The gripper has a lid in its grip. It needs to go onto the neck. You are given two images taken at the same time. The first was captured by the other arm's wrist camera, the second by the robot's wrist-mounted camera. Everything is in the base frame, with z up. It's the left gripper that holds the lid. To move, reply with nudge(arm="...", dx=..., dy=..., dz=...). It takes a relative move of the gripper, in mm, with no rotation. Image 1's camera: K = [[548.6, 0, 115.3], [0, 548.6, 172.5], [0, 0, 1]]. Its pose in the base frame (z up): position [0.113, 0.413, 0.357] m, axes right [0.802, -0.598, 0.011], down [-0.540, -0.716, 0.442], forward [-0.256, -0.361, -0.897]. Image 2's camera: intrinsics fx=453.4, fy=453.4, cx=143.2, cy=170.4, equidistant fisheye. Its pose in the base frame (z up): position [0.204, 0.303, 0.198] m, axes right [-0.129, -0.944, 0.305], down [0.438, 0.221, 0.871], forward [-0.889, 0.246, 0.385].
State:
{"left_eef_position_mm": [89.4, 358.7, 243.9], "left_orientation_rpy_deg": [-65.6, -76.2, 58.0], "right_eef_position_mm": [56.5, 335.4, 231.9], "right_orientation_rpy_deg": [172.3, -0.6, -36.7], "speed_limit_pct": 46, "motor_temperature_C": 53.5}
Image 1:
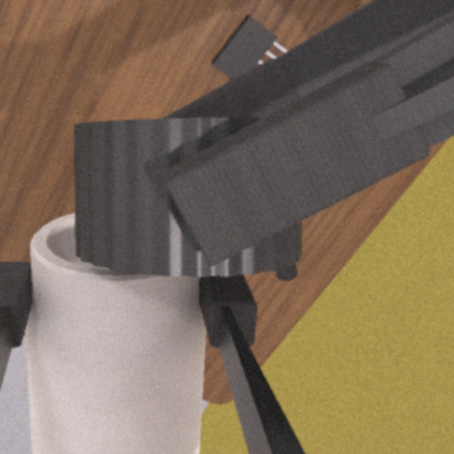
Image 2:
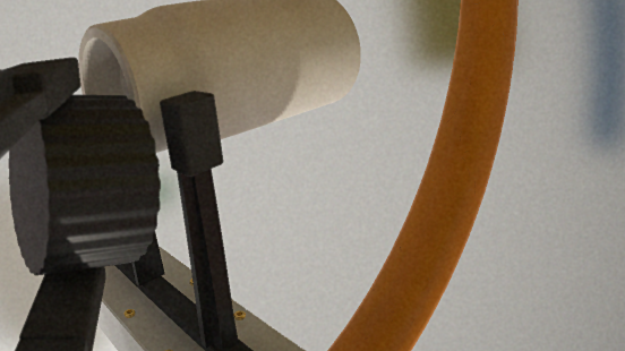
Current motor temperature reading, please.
53.5 C
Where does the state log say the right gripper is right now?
[56.5, 335.4, 231.9]
